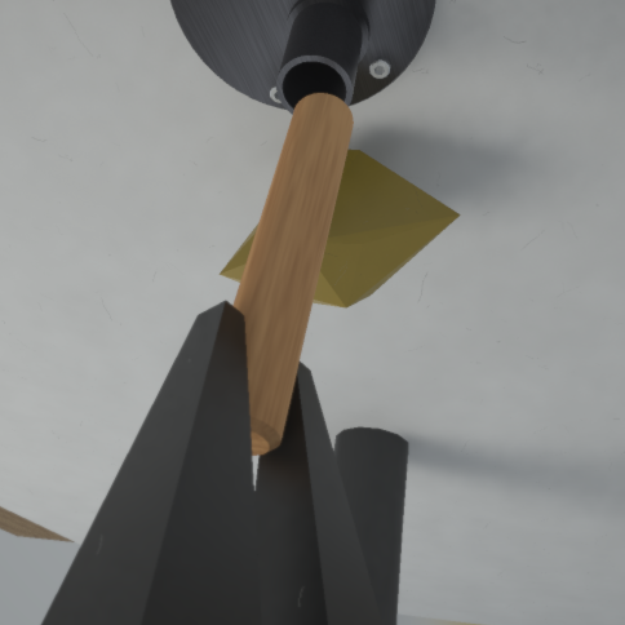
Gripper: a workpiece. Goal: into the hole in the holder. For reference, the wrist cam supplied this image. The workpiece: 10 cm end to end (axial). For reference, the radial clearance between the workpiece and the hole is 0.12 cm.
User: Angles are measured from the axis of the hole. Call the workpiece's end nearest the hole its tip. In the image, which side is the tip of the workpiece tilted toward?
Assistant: Right
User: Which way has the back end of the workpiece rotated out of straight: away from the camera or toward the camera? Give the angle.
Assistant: Toward the camera, 2°
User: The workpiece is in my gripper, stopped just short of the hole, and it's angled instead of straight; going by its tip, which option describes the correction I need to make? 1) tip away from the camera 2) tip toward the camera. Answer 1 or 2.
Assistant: 2
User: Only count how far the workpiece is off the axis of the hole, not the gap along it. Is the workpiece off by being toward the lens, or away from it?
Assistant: Toward the lens, 5.3 mm.
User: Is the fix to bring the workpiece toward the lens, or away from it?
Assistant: Away from the lens, 5.3 mm.
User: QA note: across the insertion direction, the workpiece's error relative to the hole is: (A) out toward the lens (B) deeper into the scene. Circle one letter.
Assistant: A
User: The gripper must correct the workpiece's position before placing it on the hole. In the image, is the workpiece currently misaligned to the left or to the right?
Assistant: To the right
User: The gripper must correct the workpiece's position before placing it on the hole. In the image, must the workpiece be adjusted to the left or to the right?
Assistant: To the left
